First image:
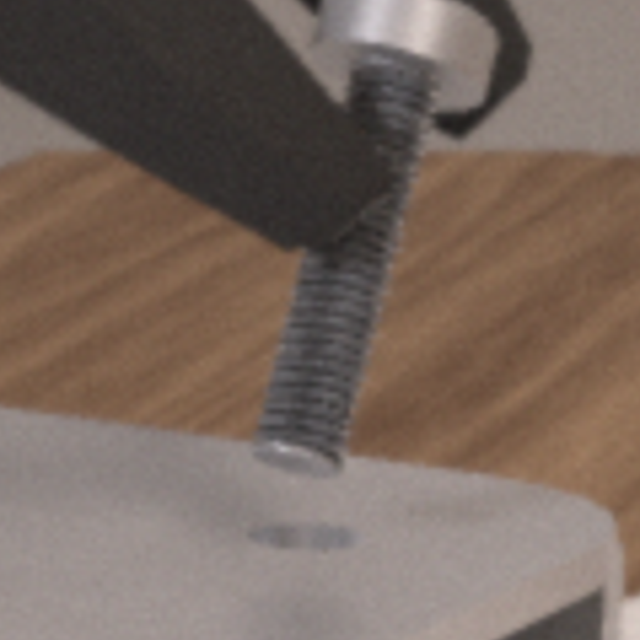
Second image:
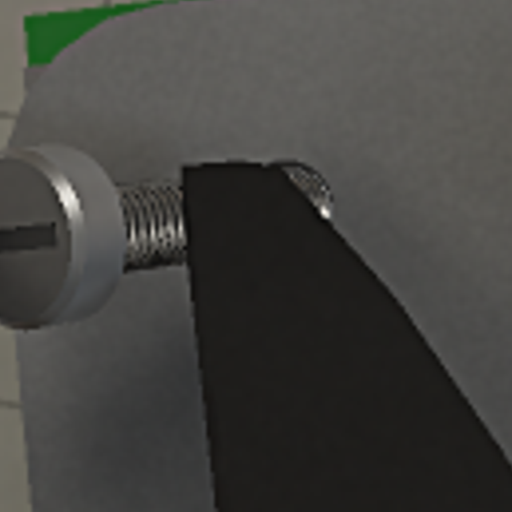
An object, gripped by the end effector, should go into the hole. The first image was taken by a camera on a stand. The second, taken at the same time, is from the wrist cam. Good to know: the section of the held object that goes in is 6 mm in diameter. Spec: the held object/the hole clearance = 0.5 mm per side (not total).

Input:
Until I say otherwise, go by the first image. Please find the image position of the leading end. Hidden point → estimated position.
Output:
[294, 463]

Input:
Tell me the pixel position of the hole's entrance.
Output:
[307, 536]

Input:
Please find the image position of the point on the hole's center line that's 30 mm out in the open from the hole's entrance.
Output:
[318, 63]

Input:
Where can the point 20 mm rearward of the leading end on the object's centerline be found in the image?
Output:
[372, 166]

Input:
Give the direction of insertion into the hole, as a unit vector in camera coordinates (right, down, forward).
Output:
[-0.07, 0.96, 0.26]

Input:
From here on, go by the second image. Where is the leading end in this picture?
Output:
[299, 208]

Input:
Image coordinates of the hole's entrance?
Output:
[285, 206]

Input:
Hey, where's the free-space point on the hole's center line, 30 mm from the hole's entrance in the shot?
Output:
[222, 220]

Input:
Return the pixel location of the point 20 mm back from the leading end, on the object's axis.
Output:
[122, 227]

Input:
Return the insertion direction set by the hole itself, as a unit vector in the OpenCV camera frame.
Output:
[0.24, -0.06, 0.97]

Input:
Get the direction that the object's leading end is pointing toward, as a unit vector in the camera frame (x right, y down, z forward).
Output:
[0.68, -0.09, 0.73]

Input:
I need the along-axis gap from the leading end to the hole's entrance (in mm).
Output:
5.0

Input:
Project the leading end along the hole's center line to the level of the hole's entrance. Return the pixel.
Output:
[307, 206]

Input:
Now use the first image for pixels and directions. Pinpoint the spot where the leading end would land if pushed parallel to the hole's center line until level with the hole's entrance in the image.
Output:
[292, 541]

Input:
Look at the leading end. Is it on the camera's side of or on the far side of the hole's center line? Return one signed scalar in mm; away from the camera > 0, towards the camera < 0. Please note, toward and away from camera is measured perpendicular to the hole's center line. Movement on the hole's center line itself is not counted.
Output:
-1.4

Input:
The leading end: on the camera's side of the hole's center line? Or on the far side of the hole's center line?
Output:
camera's side

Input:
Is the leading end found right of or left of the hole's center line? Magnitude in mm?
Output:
0.9 mm left

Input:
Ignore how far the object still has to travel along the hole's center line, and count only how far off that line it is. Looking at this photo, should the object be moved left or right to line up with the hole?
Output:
It should be moved right.

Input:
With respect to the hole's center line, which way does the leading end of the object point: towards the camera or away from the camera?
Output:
towards

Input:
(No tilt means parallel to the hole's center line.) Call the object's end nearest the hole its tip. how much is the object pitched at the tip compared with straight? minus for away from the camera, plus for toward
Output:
+26°

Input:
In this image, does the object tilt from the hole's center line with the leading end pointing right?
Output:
no

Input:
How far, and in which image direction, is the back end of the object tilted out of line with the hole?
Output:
13° to the right

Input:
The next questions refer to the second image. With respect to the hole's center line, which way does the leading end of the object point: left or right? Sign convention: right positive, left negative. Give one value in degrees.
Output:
+29

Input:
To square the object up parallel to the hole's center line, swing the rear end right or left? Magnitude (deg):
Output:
29 deg right
